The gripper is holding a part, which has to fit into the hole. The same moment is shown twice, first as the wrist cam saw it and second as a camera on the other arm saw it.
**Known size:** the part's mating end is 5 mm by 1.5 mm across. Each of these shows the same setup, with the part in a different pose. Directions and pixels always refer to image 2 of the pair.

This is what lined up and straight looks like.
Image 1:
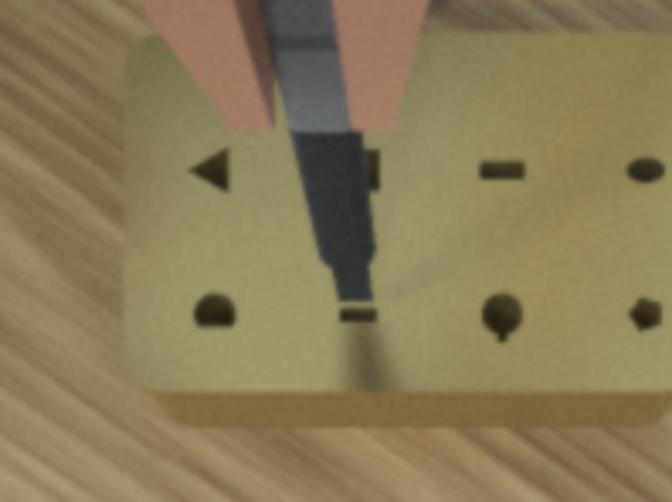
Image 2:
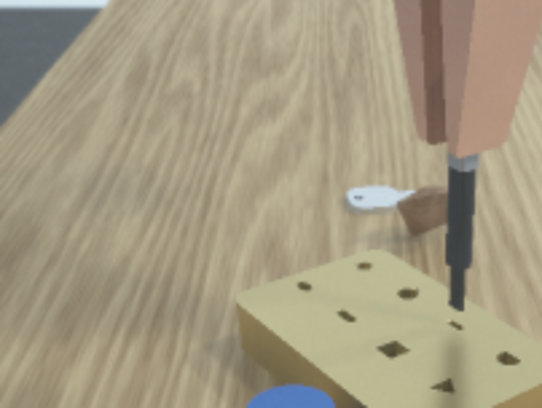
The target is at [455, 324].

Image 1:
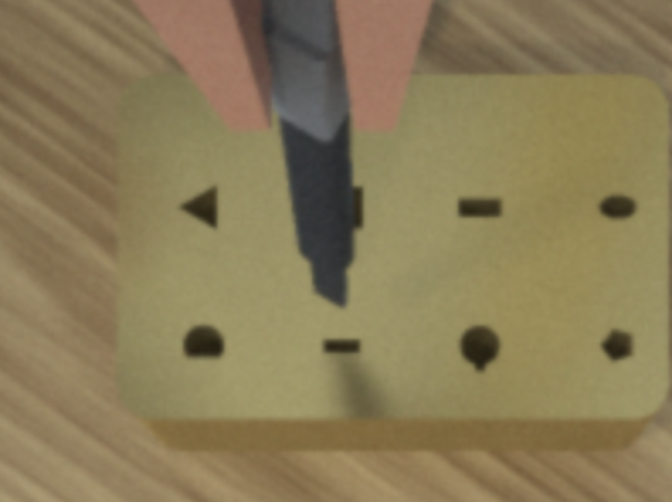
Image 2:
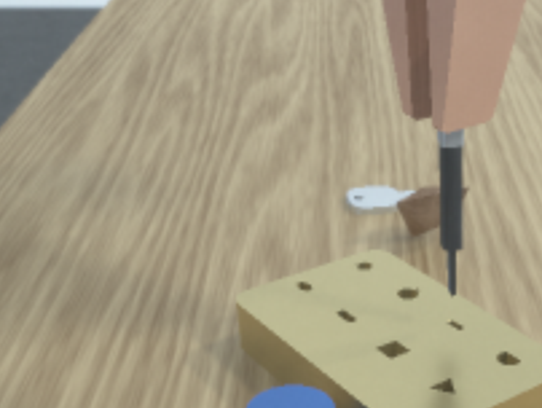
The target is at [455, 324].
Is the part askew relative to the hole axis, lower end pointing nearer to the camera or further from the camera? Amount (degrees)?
3° nearer
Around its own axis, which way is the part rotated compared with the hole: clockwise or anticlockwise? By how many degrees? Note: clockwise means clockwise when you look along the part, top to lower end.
29° clockwise
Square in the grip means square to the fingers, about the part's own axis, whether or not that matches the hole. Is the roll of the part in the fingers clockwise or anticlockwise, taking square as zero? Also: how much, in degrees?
29° clockwise
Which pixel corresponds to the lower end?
[451, 292]
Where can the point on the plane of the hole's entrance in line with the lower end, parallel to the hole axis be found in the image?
[450, 327]

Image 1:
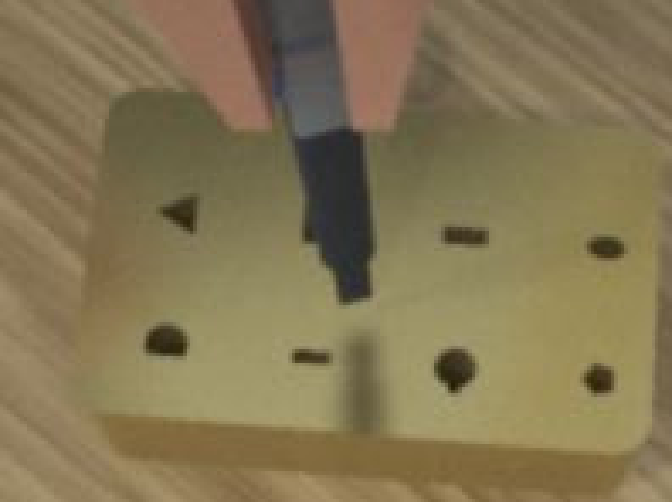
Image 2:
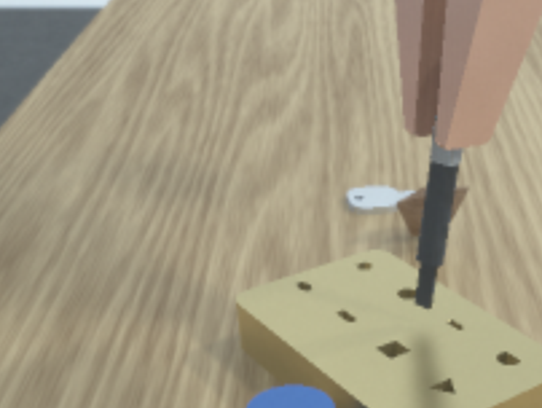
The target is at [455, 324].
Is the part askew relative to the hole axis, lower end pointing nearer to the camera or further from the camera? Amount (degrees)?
5° nearer
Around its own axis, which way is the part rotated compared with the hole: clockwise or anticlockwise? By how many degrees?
20° anticlockwise
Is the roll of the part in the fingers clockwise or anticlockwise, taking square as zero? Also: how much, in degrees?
16° anticlockwise
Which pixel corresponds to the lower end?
[422, 306]
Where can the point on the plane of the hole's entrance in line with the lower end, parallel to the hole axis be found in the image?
[422, 322]

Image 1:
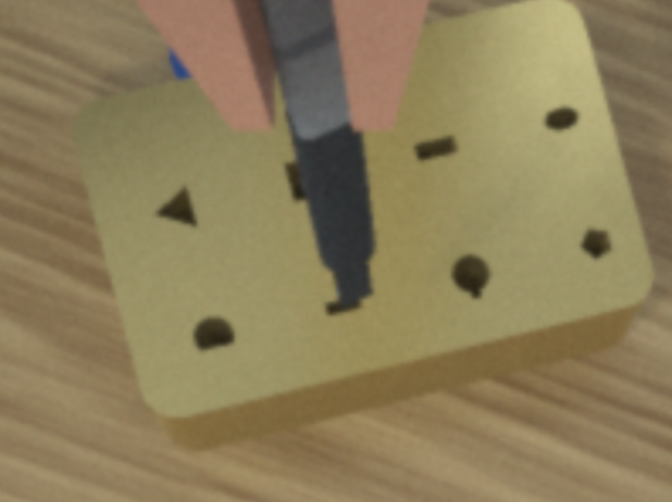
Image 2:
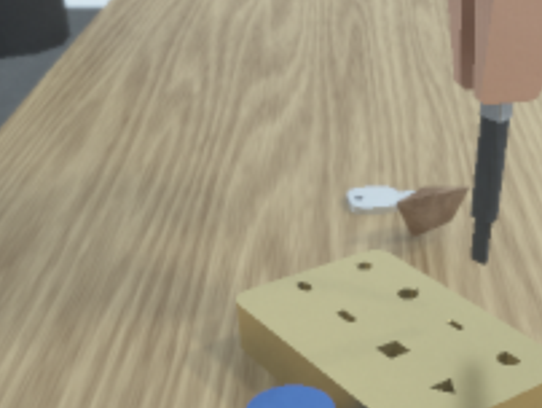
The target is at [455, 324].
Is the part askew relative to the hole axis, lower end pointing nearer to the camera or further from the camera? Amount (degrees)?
2° further
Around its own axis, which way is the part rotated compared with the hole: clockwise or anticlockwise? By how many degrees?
9° anticlockwise
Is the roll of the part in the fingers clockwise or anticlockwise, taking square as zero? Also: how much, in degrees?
25° anticlockwise
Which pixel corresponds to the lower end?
[478, 261]
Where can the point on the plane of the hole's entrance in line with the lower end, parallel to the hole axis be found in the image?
[475, 315]
